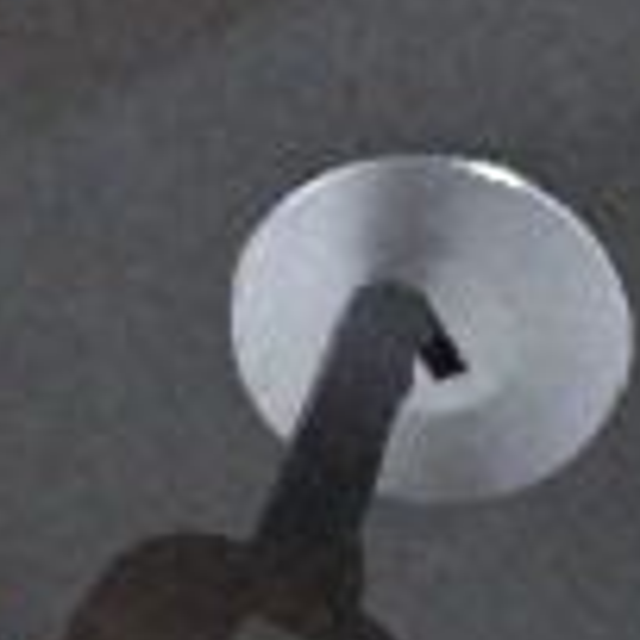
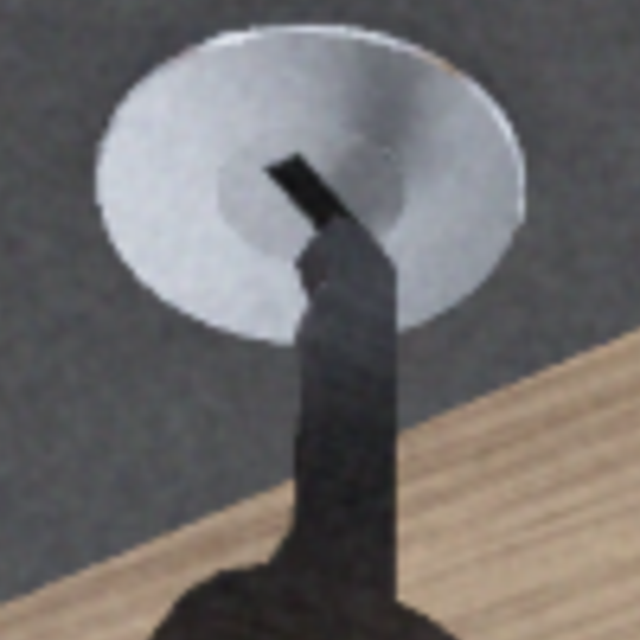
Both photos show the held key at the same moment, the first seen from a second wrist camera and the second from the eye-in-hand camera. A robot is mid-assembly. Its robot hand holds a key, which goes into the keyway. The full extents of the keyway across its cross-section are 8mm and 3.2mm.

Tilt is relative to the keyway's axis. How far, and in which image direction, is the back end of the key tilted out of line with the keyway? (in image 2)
3° to the right
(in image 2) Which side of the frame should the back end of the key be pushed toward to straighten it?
Left
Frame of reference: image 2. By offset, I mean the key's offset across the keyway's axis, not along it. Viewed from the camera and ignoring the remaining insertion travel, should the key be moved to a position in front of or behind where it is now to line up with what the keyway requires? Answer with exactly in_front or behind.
in_front
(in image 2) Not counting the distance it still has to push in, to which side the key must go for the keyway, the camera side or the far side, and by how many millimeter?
To the camera side, 3.1 mm.
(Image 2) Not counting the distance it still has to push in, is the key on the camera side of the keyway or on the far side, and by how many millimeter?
On the far side, 3.1 mm.
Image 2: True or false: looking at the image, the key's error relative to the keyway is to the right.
True
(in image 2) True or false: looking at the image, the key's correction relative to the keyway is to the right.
False
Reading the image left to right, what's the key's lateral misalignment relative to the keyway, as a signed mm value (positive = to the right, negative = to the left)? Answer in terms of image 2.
+2.6 mm
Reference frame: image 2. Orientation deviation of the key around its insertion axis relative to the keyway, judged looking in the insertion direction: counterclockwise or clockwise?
counterclockwise
